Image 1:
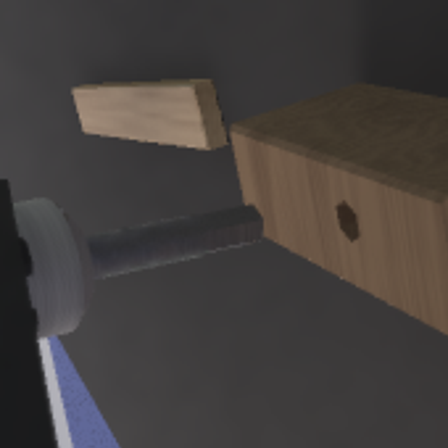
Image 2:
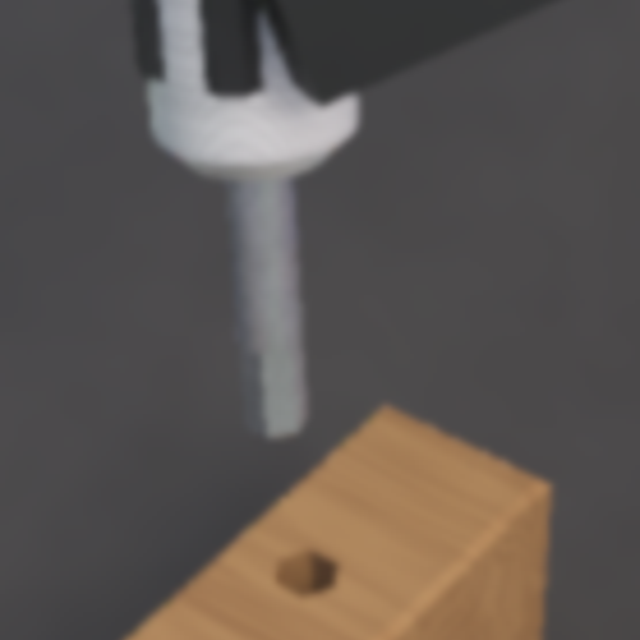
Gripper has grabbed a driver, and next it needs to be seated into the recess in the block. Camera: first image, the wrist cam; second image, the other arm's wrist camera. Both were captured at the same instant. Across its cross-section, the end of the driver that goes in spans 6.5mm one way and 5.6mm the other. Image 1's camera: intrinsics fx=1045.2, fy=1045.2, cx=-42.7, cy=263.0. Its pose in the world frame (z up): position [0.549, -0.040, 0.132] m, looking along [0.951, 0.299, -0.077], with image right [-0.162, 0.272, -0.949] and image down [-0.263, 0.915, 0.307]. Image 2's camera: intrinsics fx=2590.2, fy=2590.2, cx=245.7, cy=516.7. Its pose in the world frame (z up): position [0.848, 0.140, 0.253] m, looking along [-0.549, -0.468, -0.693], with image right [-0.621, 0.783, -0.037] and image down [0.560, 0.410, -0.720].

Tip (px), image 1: [254, 223]
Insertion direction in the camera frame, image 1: [0.95, -0.31, 0.08]

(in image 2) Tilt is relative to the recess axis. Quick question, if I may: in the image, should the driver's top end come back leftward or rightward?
It should come back 2° rightward.

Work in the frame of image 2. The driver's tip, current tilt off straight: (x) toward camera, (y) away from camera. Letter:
x
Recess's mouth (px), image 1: [347, 221]

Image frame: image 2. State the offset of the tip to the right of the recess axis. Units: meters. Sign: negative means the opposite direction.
-0.0027

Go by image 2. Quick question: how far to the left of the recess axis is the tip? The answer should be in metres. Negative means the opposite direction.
0.0027

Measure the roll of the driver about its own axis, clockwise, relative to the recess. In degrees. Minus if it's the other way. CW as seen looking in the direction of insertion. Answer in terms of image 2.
8
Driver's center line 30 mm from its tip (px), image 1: [75, 261]
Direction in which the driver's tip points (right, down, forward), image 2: [0.07, 0.85, 0.52]
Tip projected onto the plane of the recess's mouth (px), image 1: [351, 191]
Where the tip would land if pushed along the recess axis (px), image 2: [280, 537]
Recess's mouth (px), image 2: [307, 573]

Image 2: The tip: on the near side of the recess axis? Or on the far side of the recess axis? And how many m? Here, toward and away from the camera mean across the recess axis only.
Far side, 0.0056 m

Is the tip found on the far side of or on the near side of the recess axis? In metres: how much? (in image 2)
Far side, 0.0056 m
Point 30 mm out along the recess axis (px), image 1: [170, 279]
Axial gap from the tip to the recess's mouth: 0.0161 m
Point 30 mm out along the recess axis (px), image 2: [300, 356]
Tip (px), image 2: [276, 425]
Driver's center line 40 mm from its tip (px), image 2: [251, 57]
